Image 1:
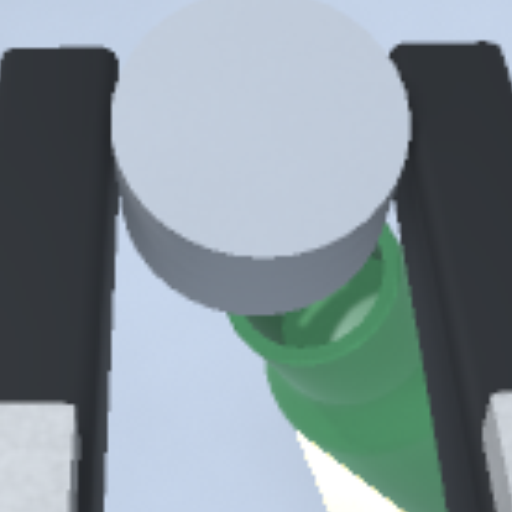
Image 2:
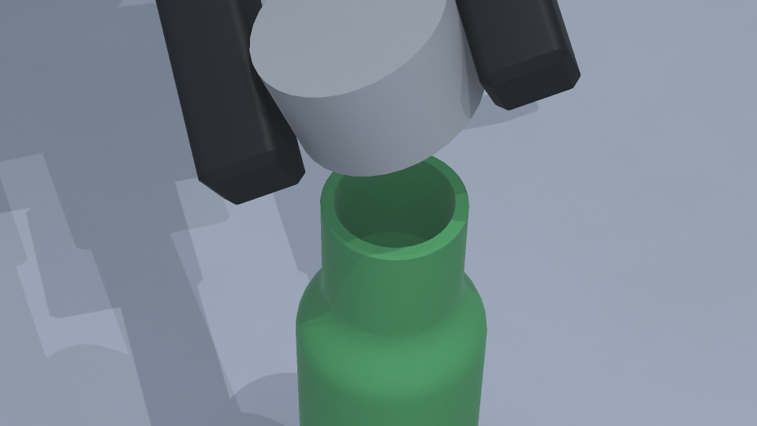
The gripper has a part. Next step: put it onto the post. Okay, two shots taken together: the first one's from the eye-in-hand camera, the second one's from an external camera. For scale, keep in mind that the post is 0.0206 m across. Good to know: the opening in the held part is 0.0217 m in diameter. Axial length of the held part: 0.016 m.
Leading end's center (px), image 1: (254, 189)
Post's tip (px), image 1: (308, 274)
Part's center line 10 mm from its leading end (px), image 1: (258, 144)
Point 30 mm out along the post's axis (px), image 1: (212, 163)
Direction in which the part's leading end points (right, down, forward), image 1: [0.01, 0.50, 0.87]
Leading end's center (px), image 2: (390, 98)
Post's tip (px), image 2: (394, 200)
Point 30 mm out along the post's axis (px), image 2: (398, 42)
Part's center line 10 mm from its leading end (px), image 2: (362, 46)
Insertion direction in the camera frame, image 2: [-0.01, 0.65, 0.76]
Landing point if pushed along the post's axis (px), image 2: (388, 206)
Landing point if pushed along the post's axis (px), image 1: (317, 264)
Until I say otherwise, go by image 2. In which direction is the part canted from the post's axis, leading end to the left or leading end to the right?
Right
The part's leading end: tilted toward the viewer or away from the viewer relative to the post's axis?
Away
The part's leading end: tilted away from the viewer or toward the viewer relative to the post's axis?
Away
